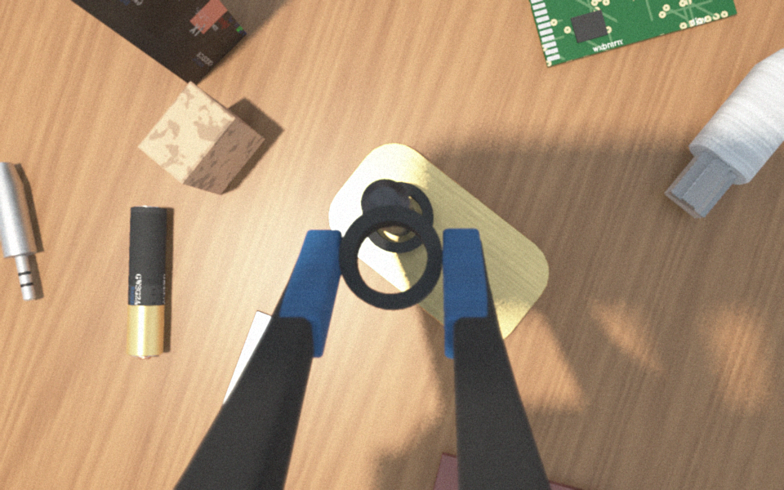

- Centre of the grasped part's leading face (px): (392, 260)
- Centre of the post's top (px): (384, 202)
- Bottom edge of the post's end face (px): (384, 217)
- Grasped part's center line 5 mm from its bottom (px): (391, 258)
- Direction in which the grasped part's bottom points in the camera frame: [0.06, 0.13, 0.99]
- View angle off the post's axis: 6°
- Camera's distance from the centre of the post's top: 15.6 cm
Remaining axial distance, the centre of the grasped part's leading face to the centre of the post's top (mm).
Unclear from nearly end-on: roughly 0 to 13 mm. A side view would settle it.
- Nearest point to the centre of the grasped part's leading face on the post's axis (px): (383, 201)
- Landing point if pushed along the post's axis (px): (393, 260)
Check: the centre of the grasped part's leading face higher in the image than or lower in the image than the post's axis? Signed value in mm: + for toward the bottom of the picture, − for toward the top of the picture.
12.2
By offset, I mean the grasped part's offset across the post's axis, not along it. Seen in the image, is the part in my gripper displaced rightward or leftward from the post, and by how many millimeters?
Rightward, 1.8 mm
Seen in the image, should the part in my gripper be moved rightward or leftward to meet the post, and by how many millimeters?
Leftward, 1.8 mm
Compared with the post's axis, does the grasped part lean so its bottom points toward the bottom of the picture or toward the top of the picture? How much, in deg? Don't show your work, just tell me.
Down, 6°
